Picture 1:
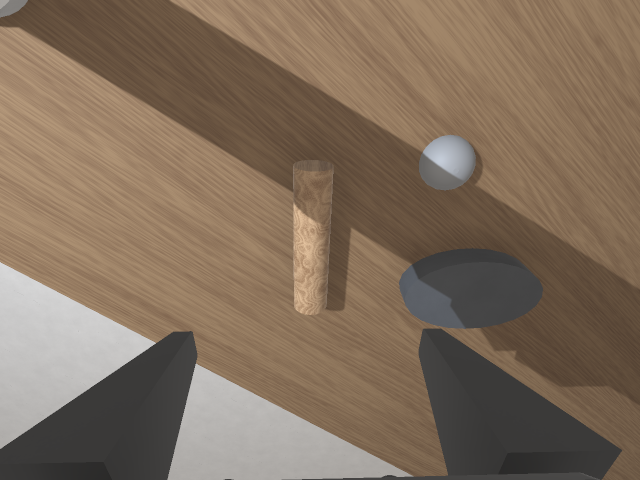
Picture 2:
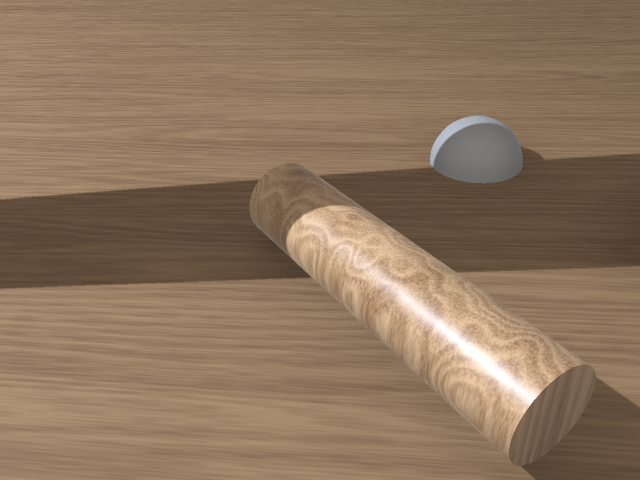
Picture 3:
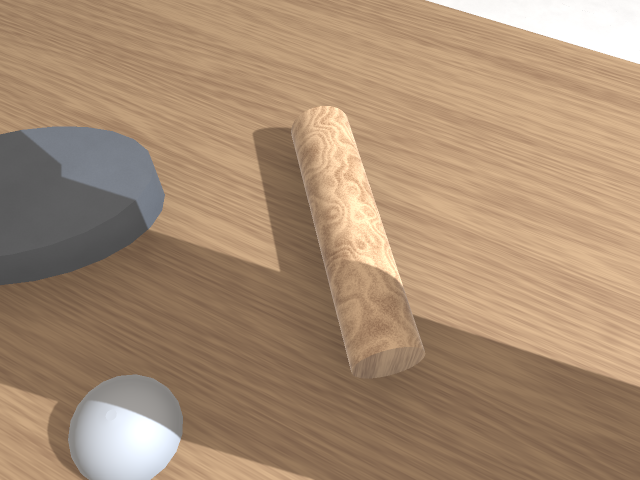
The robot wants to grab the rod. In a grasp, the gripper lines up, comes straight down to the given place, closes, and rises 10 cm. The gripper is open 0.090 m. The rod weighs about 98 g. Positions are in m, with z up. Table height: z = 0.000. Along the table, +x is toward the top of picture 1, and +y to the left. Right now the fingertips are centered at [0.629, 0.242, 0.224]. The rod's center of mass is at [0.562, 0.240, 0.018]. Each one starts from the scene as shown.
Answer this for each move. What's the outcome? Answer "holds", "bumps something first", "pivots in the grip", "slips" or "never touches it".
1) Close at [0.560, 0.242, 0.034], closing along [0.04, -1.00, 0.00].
slips
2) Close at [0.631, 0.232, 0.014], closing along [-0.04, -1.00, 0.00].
holds
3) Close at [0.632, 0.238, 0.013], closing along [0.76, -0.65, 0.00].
slips
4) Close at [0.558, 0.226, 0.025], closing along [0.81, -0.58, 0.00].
bumps something first
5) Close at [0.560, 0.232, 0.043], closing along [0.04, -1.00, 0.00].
never touches it
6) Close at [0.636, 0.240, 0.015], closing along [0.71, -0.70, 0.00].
slips
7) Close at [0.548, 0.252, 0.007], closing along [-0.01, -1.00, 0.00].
holds
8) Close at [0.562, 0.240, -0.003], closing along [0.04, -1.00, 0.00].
bumps something first
